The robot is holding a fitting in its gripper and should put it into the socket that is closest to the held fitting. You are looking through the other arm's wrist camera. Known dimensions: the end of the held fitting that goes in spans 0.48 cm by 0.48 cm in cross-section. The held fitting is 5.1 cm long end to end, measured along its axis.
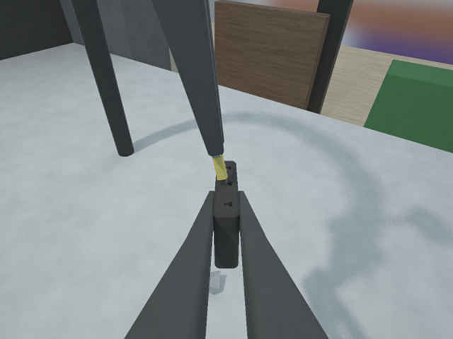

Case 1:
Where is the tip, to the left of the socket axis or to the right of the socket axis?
left
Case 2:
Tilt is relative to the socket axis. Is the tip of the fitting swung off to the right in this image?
Yes.
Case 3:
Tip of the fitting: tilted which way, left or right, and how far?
11° to the right
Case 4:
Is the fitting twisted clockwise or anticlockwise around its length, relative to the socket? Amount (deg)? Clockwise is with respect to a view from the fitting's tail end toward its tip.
Hard to tell from this view: probably between 51° clockwise and 15° anticlockwise. I'd look again from closer, or from another side.
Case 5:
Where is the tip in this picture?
(223, 183)
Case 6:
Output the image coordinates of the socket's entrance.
(227, 183)
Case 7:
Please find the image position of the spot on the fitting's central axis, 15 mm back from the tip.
(219, 164)
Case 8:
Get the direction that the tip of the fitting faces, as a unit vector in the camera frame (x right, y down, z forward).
[0.19, 0.88, 0.44]
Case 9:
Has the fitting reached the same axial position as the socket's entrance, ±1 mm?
yes
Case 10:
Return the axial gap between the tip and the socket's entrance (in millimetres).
0.6
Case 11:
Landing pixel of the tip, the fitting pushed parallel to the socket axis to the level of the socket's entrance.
(223, 183)
